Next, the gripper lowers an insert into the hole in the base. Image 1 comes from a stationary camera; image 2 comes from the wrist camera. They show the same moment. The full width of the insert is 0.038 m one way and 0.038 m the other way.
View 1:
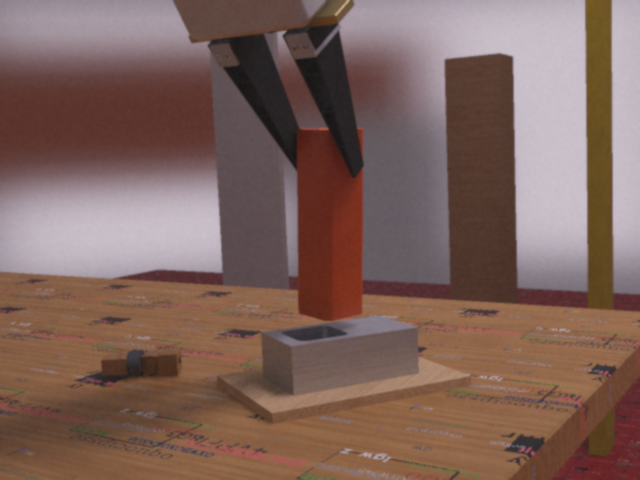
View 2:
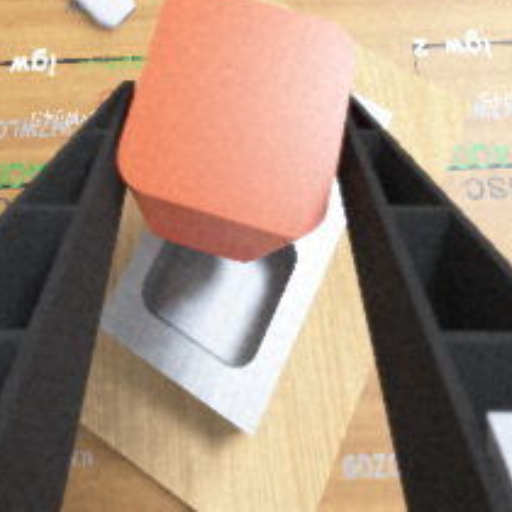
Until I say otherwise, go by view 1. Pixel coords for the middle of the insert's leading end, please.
[330, 312]

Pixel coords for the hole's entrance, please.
[314, 333]

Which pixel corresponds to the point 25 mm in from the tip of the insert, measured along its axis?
[330, 280]

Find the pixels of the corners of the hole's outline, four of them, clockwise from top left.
[278, 332], [326, 325], [351, 334], [300, 342]

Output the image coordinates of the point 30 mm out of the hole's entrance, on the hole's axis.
[312, 292]

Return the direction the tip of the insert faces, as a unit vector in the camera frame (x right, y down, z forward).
[0.00, 0.99, 0.16]

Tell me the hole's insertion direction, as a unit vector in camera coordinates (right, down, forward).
[0.04, 0.99, 0.10]

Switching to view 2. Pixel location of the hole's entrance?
[220, 273]

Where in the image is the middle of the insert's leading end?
[214, 185]

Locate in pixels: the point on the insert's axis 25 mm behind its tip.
[217, 175]

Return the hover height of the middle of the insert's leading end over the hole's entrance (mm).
11

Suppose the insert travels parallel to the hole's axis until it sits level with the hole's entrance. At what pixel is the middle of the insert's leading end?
[215, 189]

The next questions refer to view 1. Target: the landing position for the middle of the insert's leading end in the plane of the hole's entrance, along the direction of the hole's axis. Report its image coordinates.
[330, 326]

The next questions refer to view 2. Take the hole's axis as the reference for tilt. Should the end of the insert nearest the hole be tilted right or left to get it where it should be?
right

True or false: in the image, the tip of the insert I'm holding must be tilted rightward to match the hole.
True

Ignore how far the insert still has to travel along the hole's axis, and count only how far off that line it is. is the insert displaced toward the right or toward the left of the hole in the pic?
toward the left

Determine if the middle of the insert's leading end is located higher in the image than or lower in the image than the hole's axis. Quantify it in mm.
24 mm higher

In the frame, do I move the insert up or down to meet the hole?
down

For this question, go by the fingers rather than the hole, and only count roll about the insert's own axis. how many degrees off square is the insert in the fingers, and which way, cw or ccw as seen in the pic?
15° cw

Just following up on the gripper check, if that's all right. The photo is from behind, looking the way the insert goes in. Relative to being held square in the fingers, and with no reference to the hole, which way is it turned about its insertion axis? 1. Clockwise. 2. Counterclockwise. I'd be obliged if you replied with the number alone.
1

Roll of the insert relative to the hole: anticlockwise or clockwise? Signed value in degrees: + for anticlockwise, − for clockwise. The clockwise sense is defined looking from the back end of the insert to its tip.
15

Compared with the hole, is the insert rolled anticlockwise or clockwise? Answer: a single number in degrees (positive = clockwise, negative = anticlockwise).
-15

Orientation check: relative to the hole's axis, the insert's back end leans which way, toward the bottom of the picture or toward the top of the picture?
Down

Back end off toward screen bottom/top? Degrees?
Toward screen bottom, 2°
